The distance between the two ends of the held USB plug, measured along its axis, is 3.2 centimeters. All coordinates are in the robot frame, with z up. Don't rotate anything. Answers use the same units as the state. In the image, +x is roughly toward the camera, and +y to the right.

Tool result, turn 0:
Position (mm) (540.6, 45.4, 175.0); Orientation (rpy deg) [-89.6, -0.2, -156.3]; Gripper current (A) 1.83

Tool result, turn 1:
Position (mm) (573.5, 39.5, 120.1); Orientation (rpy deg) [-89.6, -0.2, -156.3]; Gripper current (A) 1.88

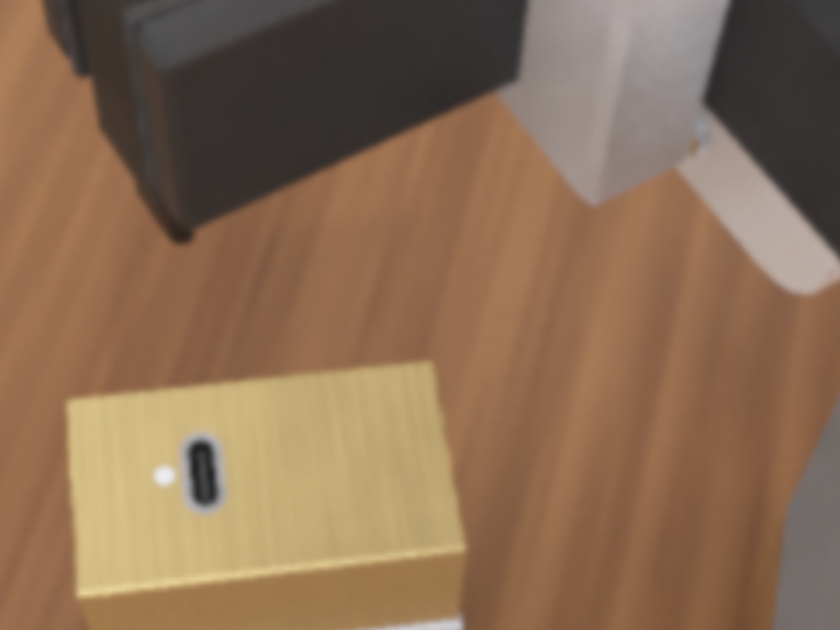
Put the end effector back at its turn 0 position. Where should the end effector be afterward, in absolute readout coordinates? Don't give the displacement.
(540.6, 45.4, 175.0)

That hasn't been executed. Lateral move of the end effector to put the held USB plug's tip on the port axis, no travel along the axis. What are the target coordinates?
(571.8, 38.8, 120.1)

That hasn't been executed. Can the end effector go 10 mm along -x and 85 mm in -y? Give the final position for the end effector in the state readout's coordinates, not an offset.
(563.5, -45.5, 120.1)

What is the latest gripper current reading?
1.88 A
